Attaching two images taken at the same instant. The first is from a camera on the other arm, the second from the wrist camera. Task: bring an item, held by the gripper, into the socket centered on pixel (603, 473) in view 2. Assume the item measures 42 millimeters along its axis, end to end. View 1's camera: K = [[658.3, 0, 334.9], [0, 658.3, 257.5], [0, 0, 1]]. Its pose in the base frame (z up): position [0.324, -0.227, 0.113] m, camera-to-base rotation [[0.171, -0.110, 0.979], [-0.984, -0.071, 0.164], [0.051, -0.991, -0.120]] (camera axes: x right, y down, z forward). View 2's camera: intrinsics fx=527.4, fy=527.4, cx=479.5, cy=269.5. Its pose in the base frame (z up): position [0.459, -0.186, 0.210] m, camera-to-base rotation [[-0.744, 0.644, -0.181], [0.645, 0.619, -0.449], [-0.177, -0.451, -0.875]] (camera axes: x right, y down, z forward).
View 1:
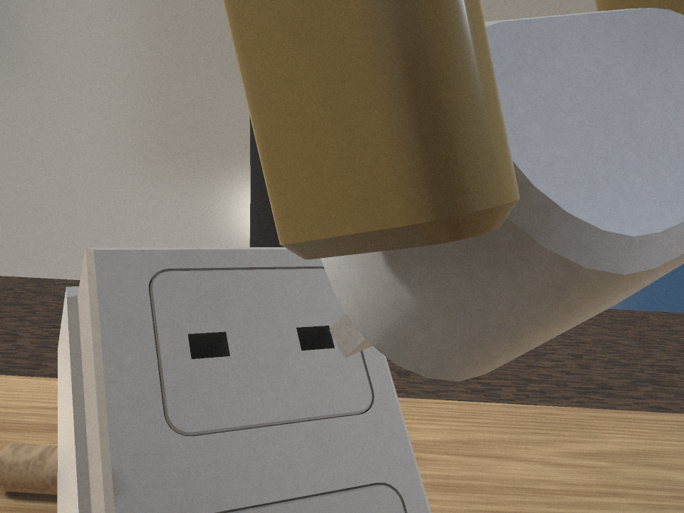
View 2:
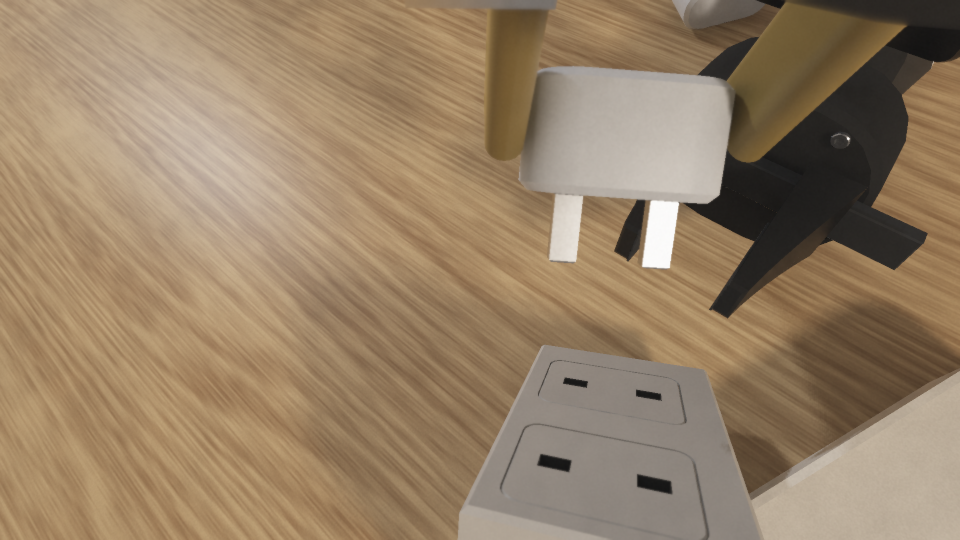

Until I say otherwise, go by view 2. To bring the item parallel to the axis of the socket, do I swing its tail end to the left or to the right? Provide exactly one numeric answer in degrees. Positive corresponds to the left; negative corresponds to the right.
0

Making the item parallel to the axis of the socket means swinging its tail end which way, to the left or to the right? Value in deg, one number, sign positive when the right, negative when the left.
0

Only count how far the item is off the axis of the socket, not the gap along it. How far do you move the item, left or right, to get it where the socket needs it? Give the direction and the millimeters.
4.8 mm right

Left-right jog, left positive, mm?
-4.8 mm

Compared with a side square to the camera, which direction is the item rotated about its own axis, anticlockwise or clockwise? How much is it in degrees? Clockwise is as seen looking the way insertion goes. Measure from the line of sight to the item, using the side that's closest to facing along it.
15° anticlockwise

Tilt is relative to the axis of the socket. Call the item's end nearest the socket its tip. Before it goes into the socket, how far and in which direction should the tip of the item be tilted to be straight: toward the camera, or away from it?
2° away from the camera

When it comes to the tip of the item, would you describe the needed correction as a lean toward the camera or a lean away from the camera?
Away

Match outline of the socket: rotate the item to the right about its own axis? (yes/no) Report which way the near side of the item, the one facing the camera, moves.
no

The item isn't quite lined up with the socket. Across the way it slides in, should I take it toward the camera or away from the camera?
toward

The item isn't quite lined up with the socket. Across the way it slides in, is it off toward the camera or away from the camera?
away
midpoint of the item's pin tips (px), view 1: [418, 310]
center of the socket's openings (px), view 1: [264, 341]
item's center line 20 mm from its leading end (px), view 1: [504, 234]
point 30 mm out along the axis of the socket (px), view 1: [320, 263]
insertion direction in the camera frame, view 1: [-0.38, 0.51, 0.77]
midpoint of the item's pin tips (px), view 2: [607, 264]
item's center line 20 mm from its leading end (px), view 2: [617, 179]
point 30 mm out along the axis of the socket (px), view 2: [619, 347]
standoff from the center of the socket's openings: 44.4 mm
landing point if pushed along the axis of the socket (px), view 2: [587, 433]
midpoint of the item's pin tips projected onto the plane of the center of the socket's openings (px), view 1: [305, 418]

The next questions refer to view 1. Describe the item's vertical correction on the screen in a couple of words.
Move it up

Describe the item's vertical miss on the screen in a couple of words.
Too far down
